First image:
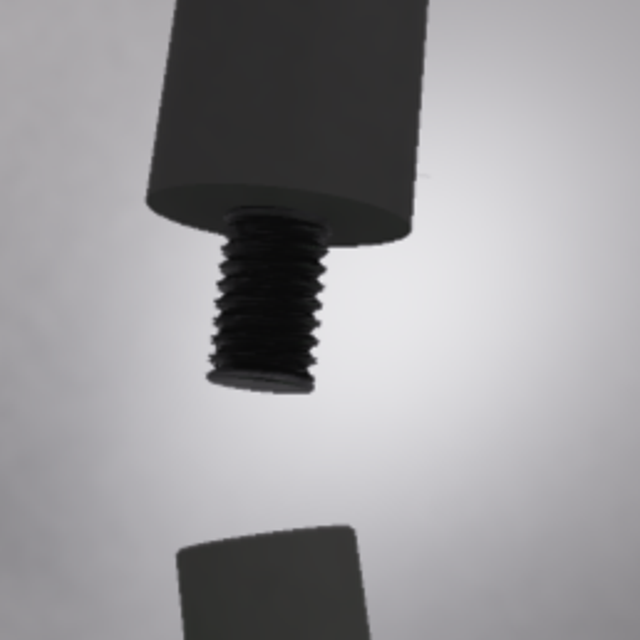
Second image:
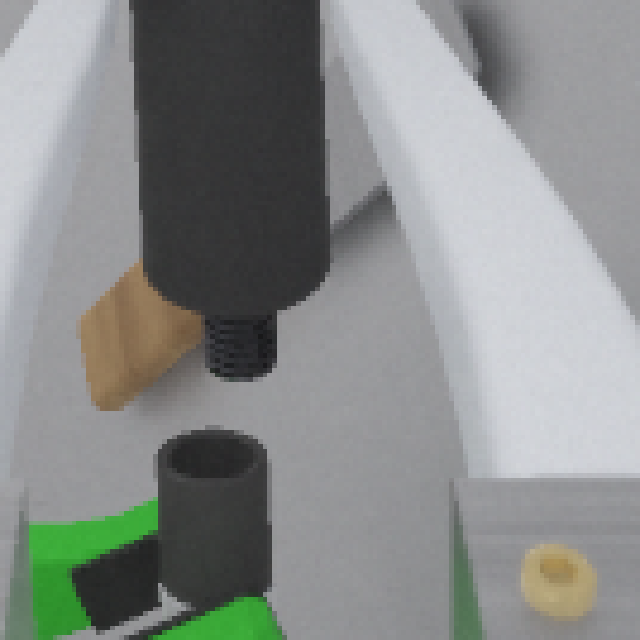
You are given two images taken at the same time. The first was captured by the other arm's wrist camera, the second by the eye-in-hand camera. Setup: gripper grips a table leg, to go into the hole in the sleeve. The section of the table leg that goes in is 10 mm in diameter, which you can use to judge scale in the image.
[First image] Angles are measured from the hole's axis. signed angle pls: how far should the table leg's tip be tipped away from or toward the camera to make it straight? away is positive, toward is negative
-2°
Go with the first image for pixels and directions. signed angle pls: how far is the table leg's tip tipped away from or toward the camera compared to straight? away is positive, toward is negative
+2°
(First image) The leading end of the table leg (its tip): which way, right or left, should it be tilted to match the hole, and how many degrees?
Right, 14°
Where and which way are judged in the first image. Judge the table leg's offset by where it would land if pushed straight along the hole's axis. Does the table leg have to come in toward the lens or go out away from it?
in
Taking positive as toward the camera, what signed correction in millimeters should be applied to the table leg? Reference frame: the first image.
+4 mm
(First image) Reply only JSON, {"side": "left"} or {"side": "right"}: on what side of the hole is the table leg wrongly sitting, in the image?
{"side": "right"}
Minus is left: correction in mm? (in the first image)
-1 mm
